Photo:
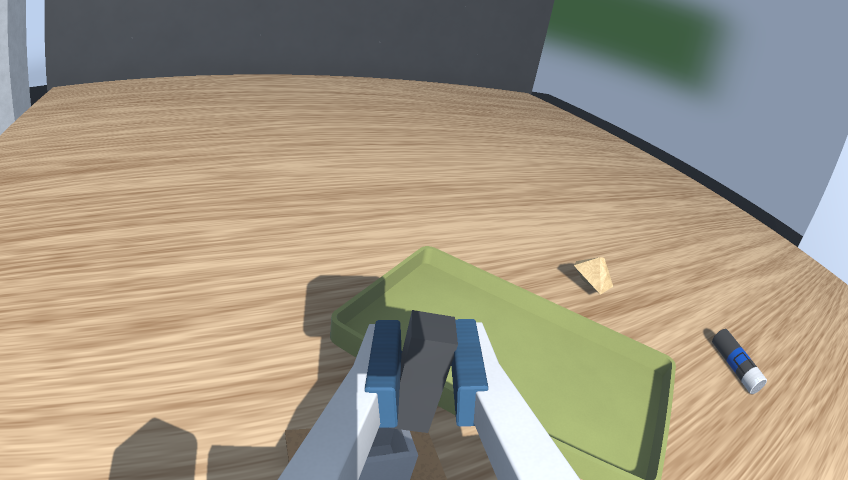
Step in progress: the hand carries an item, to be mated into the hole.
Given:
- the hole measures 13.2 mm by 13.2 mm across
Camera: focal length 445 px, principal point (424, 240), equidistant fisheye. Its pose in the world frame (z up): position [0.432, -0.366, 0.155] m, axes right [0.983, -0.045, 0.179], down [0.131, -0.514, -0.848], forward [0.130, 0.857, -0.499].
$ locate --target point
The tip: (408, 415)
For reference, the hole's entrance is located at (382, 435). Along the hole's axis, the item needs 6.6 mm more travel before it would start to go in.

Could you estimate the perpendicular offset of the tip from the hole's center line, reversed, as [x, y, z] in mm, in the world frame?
[-7.2, -3.6, 0.0]
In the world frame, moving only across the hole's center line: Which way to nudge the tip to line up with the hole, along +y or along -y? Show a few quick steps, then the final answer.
Move right ≈ -6.4 mm, along [0.98, -0.19, 0.00]
Move farther from the camera ≈ -4.9 mm, along [0.19, 0.98, 0.00]
y: -6.4 × -0.19 + -4.9 × 0.98 = -3.6 mm
So: -y
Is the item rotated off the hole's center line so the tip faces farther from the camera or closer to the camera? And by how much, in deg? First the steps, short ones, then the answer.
Tip at (408, 415)
30 mm back along its center line: (430, 341)
If it were straight, that would be at (427, 346)
The difference has a component of 6.0 px farther from the camera
At about 2.63 px/mm, that's 6.0 / 2.63 = 2.3 mm
Its top leans asin(2.3 / 30) = 4° that way, so its tip points closer to the camera
So: 4° closer
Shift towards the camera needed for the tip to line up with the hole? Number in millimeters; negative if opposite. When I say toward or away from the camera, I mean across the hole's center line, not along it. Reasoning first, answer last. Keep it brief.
Tip at (408, 415), hole at (382, 435)
Gap along the axis ≈ 6.6 mm
Pushed straight in, it lands at (405, 428)
Its miss has a component of 12.6 px farther from the camera
Scale that way ≈ 2.59 px/mm
Offset = 12.6 / 2.59 = 4.9 mm
So: 4.9
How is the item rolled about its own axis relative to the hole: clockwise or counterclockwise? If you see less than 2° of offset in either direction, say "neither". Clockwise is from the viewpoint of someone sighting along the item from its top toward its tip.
Clockwise
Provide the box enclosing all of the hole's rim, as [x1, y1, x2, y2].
[356, 416, 408, 456]
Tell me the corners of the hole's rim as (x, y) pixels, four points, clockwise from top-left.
(356, 420), (397, 416), (408, 450), (365, 456)
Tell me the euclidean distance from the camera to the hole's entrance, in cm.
13.9 cm
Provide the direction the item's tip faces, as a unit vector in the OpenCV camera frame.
[-0.20, 0.88, 0.43]
